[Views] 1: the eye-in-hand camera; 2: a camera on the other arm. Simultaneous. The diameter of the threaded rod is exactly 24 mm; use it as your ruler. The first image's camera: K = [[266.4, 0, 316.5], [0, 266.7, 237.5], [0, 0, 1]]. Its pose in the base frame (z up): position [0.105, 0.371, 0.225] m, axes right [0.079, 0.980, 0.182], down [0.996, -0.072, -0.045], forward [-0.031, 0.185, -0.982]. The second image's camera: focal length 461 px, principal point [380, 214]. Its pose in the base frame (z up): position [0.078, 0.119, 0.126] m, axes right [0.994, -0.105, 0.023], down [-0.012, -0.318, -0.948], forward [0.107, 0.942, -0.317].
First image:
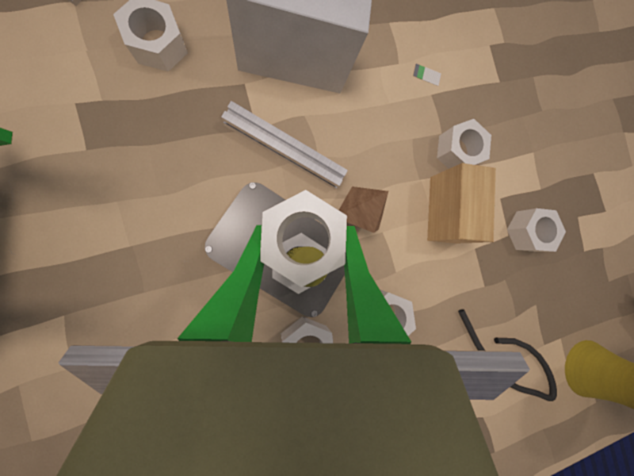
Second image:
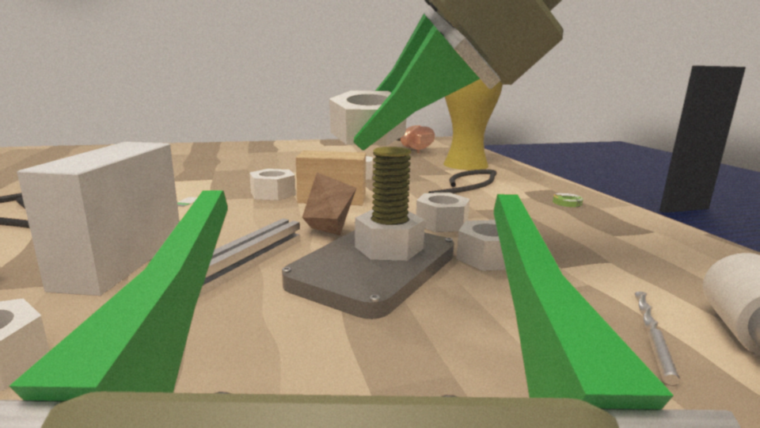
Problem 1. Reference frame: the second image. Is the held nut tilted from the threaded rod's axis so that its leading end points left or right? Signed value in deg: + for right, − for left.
0.5
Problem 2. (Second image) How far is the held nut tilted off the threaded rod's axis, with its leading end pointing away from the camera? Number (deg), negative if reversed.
10.7
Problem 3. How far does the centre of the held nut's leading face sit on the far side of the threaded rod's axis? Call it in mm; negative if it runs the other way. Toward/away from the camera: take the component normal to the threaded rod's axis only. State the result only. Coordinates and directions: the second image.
-3.8
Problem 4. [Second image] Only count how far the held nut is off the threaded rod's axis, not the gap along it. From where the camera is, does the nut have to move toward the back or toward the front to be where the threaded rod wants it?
back
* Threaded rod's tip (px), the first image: [309, 266]
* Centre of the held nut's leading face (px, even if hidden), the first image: [305, 240]
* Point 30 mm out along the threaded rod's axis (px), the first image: [319, 270]
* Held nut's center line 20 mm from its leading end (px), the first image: [303, 238]
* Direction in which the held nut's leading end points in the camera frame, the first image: [0.00, 0.06, 1.00]
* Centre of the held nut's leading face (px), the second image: [368, 133]
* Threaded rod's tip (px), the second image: [392, 149]
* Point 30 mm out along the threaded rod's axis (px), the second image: [393, 98]
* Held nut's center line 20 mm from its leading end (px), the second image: [368, 100]
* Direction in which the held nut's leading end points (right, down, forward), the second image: [-0.01, 0.87, 0.49]
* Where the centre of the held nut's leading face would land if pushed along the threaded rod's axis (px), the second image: [367, 150]
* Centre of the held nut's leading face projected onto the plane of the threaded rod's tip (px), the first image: [303, 241]
